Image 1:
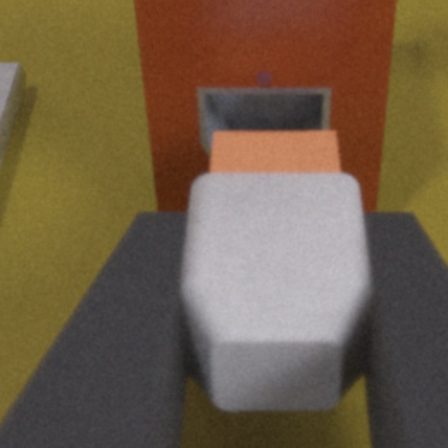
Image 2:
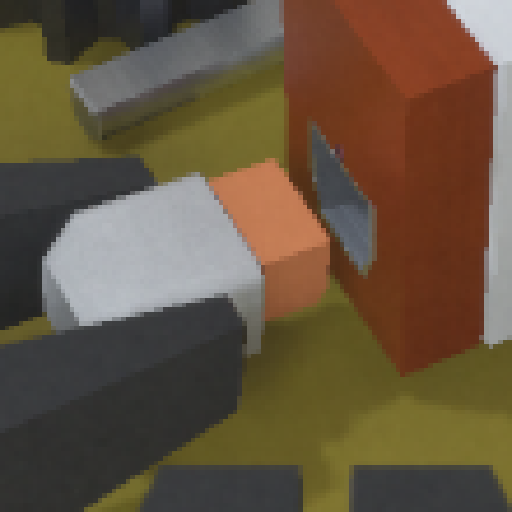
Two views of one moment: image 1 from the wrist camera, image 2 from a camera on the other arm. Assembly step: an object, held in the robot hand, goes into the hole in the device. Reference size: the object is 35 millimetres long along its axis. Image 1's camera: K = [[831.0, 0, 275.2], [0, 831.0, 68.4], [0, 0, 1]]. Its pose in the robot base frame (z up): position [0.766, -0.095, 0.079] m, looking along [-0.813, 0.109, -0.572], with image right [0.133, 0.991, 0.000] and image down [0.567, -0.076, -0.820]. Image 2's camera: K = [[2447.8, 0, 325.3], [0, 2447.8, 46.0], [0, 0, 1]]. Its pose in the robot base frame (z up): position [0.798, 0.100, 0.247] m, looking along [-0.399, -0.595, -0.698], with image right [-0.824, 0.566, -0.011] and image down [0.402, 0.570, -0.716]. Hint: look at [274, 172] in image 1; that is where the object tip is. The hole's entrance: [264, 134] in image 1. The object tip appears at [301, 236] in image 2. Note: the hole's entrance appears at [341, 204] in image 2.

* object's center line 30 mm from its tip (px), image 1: [276, 341]
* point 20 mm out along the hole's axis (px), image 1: [262, 233]
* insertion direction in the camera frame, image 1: [0.00, -0.57, 0.82]
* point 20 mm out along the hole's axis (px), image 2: [207, 256]
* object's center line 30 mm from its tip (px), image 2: [96, 307]
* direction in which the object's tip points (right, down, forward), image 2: [0.89, -0.28, 0.36]
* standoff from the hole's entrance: 7 mm
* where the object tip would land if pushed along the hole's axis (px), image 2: [346, 219]
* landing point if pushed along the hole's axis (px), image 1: [274, 141]
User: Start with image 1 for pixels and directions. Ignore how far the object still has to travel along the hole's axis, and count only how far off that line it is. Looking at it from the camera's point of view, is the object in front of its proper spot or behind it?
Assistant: behind
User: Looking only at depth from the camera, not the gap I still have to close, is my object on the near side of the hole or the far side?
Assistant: It's on the far side.
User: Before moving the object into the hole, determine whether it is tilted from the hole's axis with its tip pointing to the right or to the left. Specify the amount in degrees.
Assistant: 0 deg
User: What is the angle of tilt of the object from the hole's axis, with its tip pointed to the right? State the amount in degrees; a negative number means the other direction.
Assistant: 0
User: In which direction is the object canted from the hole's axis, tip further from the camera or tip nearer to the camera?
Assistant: further
